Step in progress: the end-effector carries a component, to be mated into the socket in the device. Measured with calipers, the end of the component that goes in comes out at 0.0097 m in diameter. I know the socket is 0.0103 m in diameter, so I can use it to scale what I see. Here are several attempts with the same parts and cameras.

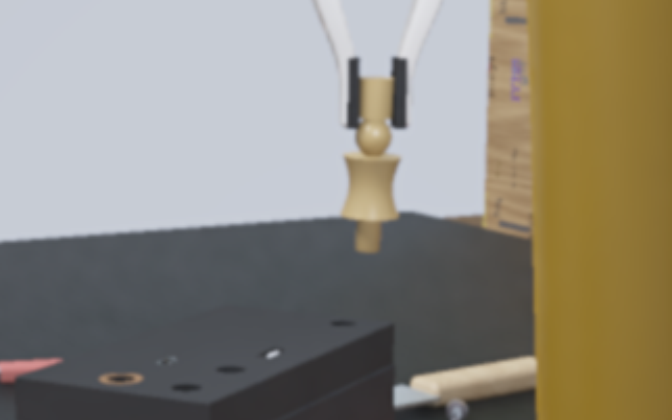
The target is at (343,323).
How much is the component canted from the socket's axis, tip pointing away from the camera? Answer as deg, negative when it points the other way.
2
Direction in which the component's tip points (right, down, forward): [-0.05, 0.97, 0.24]

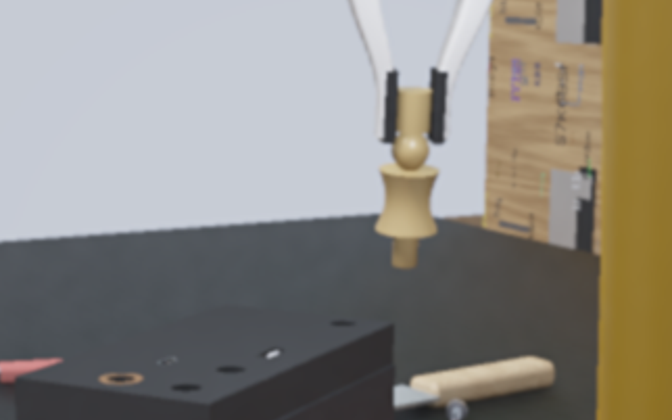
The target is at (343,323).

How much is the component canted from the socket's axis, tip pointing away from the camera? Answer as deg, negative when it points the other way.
6
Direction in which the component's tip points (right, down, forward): [-0.04, 0.95, 0.32]

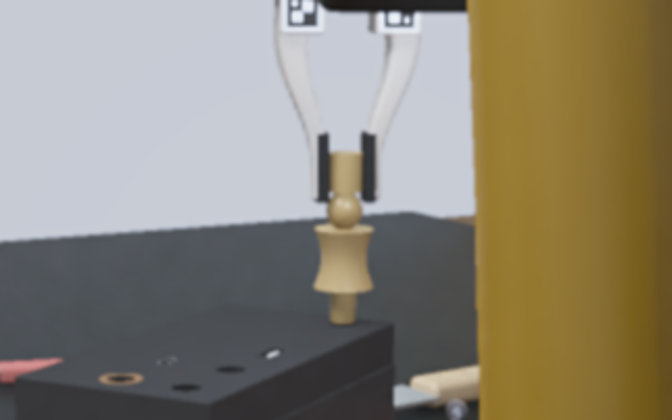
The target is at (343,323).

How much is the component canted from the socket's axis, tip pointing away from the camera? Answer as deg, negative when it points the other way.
0
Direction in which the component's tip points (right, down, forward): [-0.01, 0.98, 0.21]

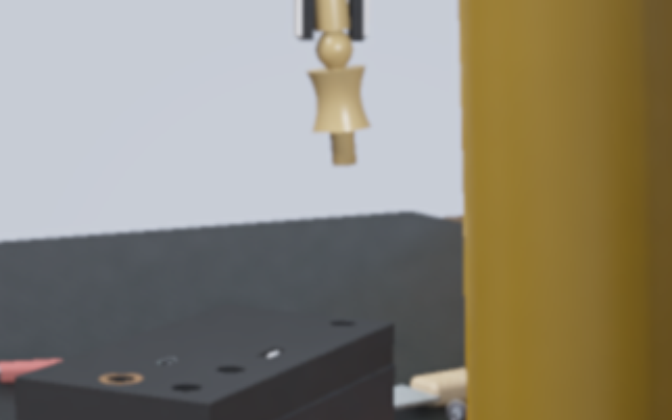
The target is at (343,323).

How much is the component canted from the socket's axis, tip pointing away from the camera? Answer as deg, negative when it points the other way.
1
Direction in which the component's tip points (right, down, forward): [0.09, 0.97, 0.22]

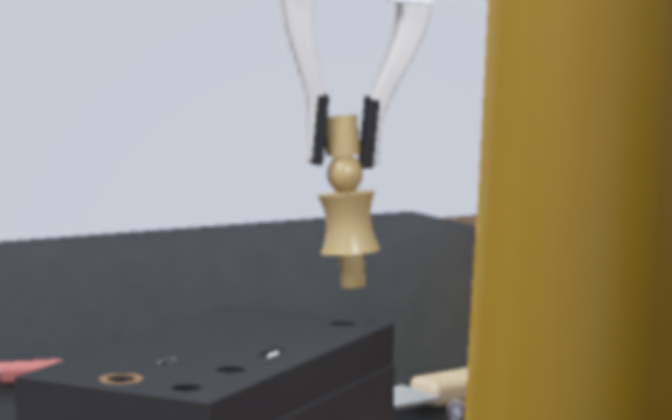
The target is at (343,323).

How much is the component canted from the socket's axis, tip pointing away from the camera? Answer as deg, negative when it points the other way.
-3
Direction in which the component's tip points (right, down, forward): [0.08, 0.98, 0.15]

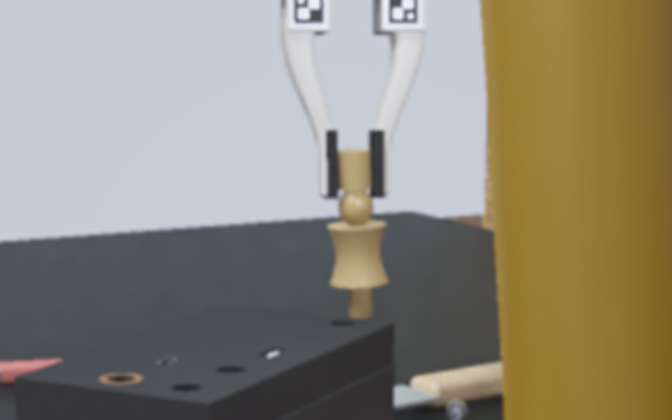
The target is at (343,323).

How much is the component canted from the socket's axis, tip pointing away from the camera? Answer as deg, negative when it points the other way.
0
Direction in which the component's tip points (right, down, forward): [0.05, 0.97, 0.22]

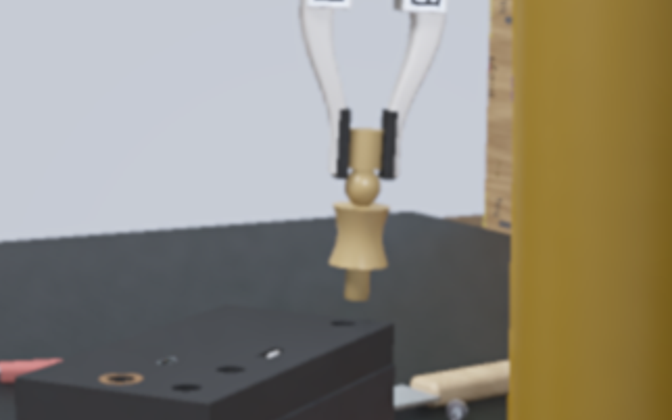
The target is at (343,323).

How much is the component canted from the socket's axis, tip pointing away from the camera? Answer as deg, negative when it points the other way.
0
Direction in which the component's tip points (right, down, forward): [-0.05, 0.98, 0.21]

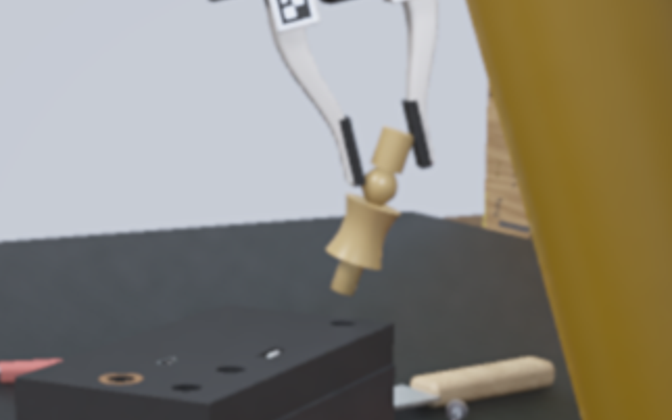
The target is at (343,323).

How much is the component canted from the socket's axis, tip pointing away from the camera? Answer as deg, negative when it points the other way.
0
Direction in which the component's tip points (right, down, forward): [-0.33, 0.92, 0.20]
